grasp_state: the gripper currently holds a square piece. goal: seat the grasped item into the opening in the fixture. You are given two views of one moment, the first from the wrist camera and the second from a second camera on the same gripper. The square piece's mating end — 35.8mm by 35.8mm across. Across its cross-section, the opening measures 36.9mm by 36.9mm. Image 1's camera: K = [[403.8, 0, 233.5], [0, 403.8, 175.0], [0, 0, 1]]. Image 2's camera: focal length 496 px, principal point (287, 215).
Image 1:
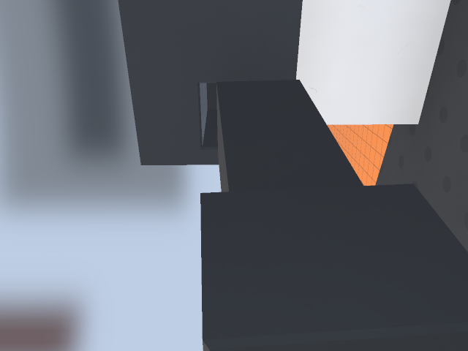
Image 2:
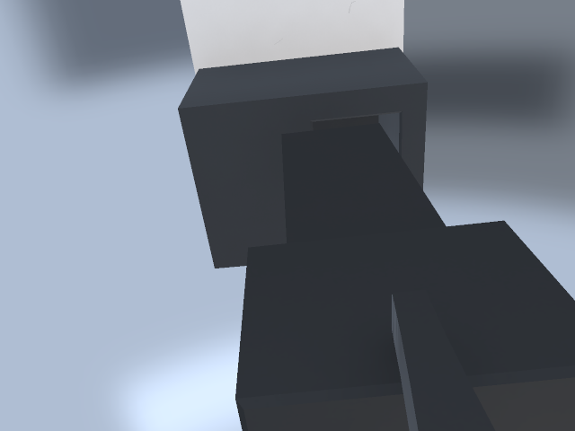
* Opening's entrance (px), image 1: (235, 117)
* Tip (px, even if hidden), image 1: (256, 117)
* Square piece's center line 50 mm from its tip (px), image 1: (274, 178)
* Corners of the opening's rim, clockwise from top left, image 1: (199, 83), (271, 83), (268, 147), (202, 147)
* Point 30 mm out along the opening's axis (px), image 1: (236, 142)
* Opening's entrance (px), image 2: (357, 157)
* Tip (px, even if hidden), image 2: (333, 172)
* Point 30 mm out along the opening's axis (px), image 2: (366, 190)
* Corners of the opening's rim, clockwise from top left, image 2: (312, 122), (399, 113), (398, 190), (318, 197)
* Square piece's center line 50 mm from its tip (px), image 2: (351, 238)
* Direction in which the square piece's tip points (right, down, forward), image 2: [-0.03, -0.46, 0.89]
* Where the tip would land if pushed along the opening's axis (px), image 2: (327, 141)
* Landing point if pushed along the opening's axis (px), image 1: (253, 94)
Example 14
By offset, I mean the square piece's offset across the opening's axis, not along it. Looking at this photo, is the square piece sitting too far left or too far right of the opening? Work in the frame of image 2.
It's sitting too far left.
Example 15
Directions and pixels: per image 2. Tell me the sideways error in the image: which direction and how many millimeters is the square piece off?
Left, 11.0 mm
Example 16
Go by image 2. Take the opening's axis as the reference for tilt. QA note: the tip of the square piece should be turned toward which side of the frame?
Right
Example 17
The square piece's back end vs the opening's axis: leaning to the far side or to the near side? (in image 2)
Near side
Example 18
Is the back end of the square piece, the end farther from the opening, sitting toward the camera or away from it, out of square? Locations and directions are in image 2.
Toward the camera
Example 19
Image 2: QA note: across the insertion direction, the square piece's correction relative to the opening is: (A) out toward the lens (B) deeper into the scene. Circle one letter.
B
